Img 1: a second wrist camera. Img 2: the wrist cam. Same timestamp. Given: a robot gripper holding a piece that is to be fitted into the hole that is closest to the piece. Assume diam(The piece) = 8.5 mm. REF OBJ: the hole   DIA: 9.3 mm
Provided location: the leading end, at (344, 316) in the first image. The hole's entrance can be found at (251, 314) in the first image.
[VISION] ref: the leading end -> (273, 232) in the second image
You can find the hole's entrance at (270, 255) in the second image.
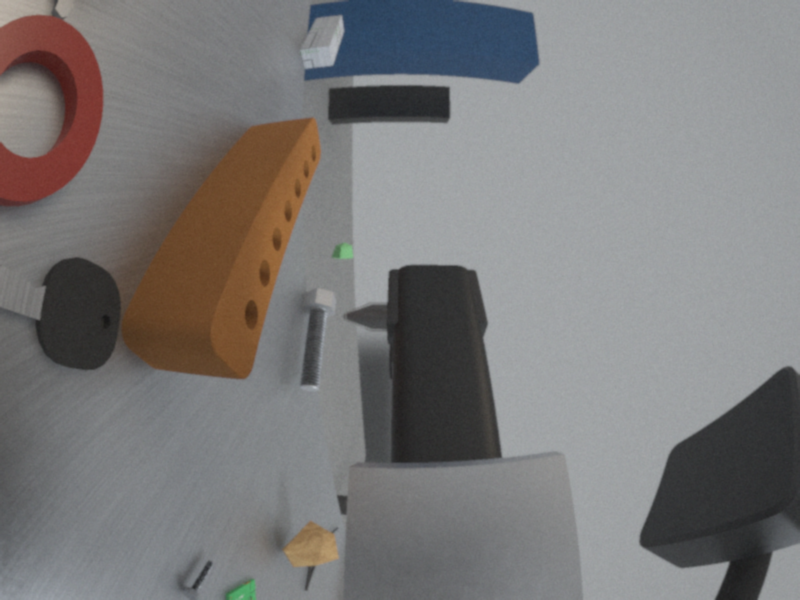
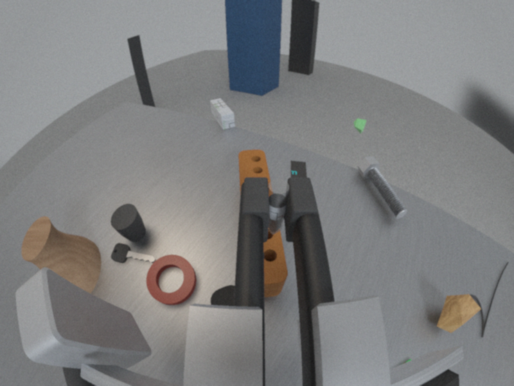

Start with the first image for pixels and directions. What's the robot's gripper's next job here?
It's lined up and straight, so push it straight in.
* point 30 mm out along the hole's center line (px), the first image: (344, 315)
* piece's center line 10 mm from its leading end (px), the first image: (378, 316)
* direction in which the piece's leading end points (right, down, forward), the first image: [-1.00, 0.00, 0.00]
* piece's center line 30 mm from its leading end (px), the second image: (277, 197)
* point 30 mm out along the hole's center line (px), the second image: (272, 232)
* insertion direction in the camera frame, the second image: [0.00, 0.67, 0.74]
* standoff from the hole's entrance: 30.1 mm
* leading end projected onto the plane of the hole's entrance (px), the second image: (270, 255)
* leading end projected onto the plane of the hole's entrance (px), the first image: (251, 315)

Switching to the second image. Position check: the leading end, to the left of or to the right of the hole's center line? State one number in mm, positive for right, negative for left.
0.2
